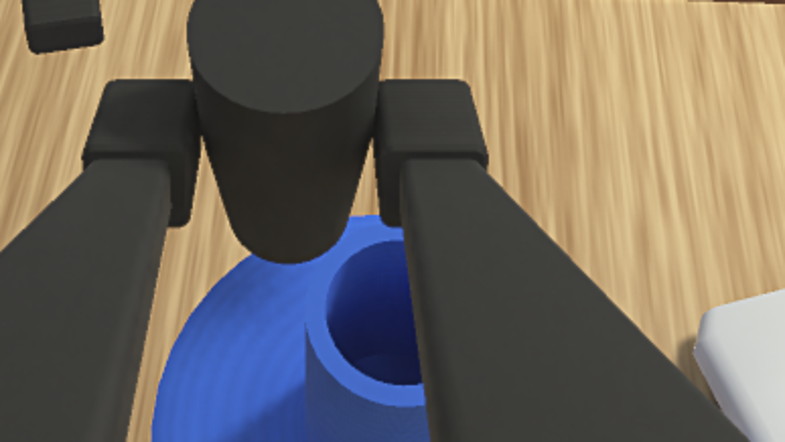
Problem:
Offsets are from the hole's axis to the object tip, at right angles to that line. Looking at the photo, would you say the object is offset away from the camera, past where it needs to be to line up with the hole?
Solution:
Yes
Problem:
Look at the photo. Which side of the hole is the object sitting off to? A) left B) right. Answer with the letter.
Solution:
A
